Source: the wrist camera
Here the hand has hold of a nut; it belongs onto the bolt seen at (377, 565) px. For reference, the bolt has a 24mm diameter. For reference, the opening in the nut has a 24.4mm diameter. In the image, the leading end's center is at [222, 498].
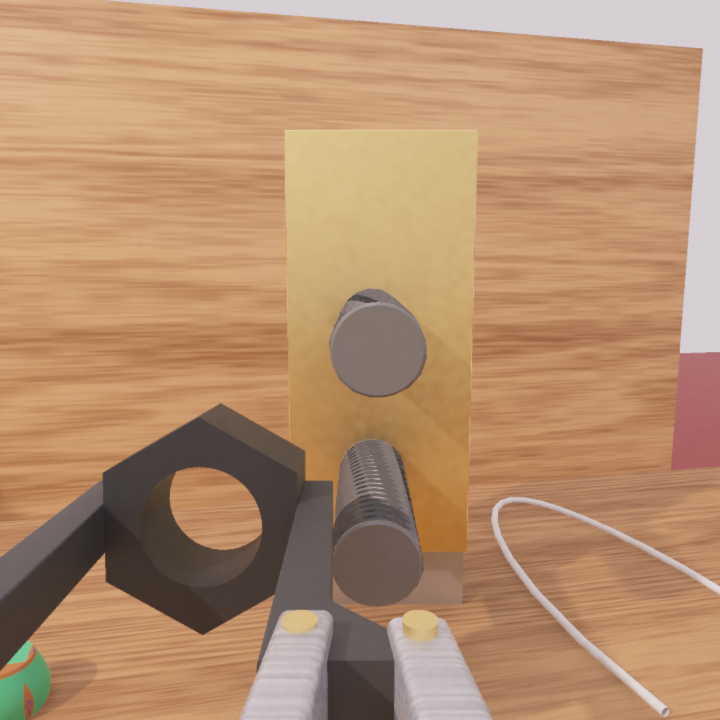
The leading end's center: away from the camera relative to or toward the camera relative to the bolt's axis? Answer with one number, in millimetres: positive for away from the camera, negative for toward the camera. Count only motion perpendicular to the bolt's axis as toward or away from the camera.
-13.5
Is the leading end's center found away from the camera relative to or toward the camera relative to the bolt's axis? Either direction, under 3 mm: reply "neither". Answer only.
toward
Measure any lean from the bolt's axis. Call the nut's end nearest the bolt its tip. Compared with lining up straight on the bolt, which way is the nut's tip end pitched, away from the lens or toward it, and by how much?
Away from the lens, 4°
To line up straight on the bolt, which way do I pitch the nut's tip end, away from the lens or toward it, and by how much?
Toward the lens, 4°
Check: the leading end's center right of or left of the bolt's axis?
left
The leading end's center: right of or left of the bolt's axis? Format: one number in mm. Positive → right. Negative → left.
-39.7
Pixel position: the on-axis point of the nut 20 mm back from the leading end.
[201, 527]
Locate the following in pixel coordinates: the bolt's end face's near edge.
[386, 525]
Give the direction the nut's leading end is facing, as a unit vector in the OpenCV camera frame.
[0.00, -0.07, 1.00]
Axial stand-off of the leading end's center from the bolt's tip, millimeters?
9.6 mm
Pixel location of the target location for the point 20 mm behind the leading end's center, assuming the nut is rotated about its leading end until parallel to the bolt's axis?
[201, 534]
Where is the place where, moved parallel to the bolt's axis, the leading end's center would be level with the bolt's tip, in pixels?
[230, 483]
